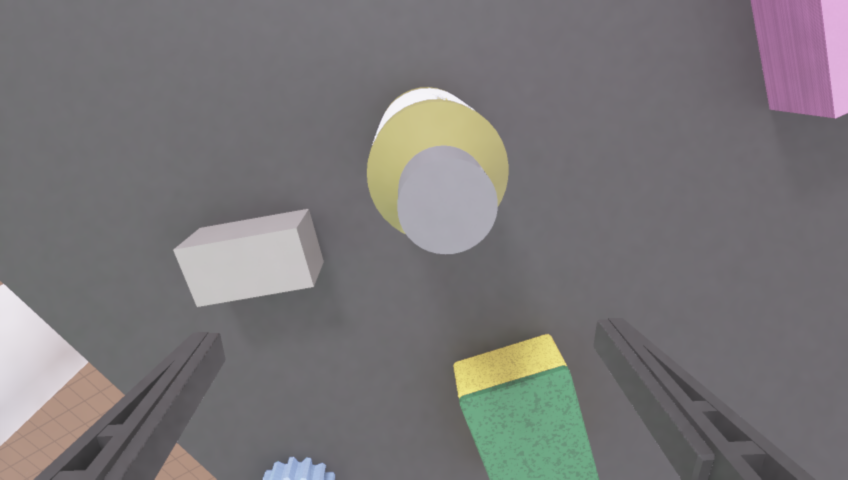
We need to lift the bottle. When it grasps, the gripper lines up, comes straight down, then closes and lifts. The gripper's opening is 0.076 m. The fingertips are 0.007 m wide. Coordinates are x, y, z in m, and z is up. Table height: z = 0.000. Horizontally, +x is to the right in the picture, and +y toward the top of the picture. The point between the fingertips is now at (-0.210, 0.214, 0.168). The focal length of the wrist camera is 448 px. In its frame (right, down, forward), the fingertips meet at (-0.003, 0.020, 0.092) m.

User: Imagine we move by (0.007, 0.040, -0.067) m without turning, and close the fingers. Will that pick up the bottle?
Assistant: No.

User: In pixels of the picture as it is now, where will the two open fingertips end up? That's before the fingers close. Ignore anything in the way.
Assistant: (307, 109) and (550, 104)
